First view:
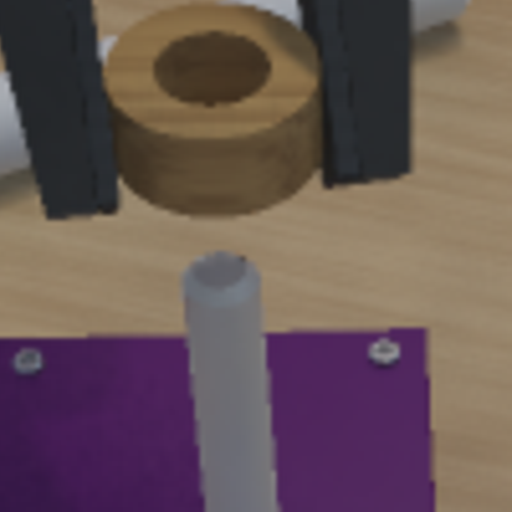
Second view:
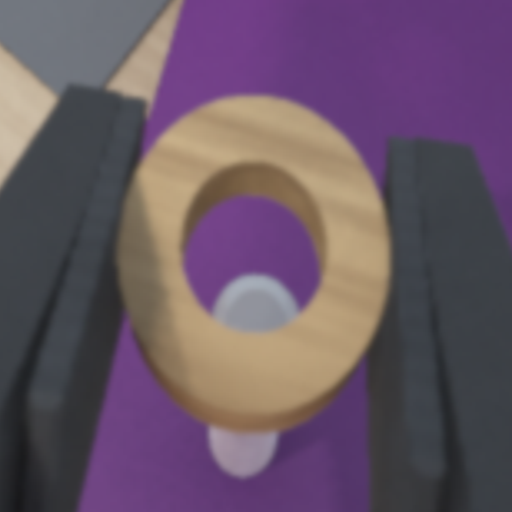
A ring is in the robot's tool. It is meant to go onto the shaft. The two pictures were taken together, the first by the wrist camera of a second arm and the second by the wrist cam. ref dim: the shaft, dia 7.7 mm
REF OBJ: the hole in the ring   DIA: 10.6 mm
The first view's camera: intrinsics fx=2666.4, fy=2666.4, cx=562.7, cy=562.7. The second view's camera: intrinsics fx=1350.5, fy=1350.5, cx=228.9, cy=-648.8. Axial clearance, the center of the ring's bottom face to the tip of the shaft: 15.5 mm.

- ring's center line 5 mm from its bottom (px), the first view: [215, 107]
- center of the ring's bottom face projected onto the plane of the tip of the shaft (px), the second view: [247, 315]
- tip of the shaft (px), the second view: [256, 325]
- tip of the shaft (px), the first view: [219, 269]
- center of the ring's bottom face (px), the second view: [251, 274]
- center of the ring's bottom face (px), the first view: [218, 150]
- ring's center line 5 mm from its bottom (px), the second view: [252, 258]

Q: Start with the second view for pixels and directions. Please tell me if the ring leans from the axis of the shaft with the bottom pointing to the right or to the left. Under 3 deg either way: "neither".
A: neither
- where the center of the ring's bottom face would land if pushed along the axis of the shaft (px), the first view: [229, 272]
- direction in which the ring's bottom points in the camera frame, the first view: [-0.04, 0.65, 0.76]
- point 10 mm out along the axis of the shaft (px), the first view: [212, 191]
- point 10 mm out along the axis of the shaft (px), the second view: [259, 300]

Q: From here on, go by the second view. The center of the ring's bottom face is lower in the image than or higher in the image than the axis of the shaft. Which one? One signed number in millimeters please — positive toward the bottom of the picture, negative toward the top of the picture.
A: -0.7
